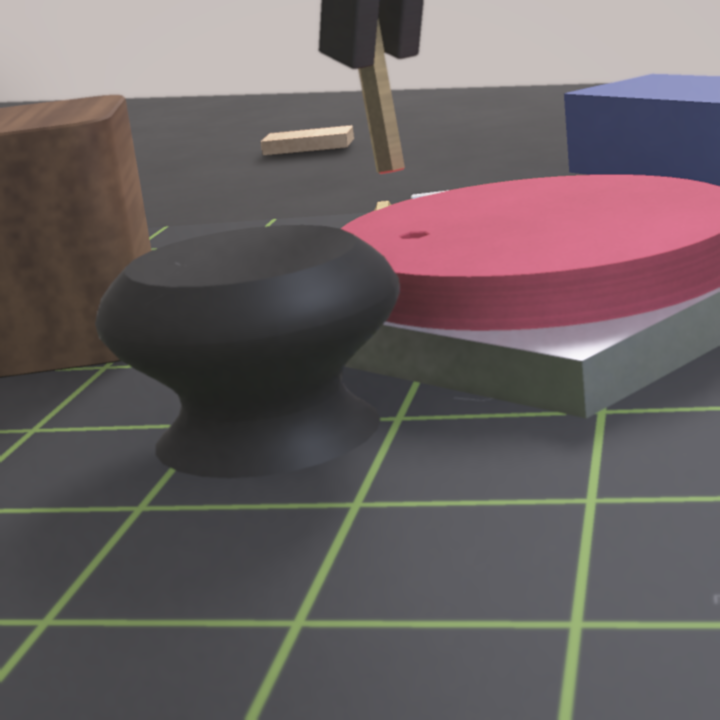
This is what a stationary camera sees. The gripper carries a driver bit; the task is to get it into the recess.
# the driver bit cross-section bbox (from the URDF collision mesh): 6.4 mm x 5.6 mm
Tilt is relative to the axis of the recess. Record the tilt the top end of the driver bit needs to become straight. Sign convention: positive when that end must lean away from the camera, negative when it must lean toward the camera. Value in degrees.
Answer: -6.5°
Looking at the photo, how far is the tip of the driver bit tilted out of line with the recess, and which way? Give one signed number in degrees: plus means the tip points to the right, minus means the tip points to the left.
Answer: 3.9°
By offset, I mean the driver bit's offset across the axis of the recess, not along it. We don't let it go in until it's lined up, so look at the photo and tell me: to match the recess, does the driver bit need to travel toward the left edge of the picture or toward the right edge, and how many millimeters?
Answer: Toward the right edge, 3 mm
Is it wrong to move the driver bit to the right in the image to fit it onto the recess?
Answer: No
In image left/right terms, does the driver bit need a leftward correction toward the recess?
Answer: No
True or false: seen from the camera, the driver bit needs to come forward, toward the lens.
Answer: False
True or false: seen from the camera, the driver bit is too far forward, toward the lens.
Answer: True
